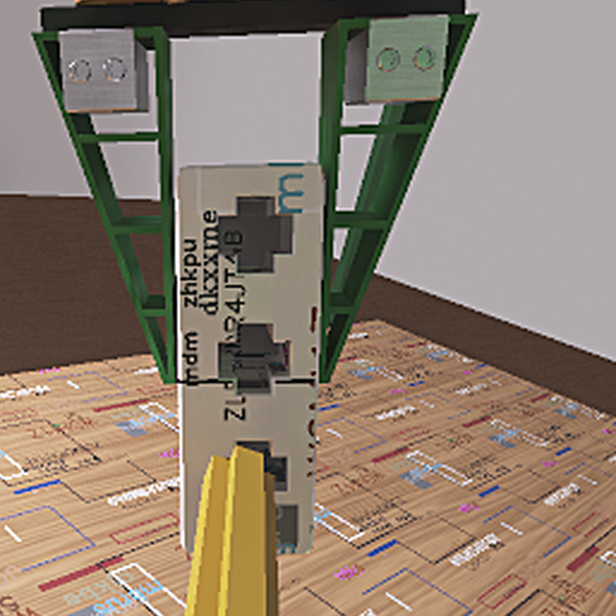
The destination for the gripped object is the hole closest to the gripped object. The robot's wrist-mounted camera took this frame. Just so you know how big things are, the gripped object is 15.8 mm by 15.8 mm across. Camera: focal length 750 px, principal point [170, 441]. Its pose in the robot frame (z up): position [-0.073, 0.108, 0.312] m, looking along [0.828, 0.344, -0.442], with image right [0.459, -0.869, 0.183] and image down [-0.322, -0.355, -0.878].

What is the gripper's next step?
Swing the gripped object's back end 3 degrees right and 9 degrees toward the camera, pivoting on its tip. Turn it 20 degrees counterclockwise, as seen from its back end. Shift the gripped object 4 mm right and 3 mm away from the camera. Then guide it straight in.
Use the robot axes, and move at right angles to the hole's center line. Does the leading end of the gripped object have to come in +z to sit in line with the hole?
No
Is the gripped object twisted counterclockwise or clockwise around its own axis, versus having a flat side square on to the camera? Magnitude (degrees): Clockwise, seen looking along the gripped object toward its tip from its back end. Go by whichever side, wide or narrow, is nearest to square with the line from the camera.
18 degrees clockwise
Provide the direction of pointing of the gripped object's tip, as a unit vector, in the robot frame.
[0.93, 0.37, -0.02]
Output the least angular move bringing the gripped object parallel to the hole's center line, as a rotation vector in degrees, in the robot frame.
[-3, 9, 0]
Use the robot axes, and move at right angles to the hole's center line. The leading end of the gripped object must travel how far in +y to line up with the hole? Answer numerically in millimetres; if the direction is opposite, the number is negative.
-4
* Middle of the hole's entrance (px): [253, 474]
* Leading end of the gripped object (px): [238, 475]
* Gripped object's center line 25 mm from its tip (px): [236, 527]
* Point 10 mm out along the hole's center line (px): [254, 487]
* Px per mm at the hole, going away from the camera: 3.6
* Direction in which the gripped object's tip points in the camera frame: [0.11, -0.42, 0.90]
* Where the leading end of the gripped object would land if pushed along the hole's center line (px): [238, 463]
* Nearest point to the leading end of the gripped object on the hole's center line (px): [254, 486]
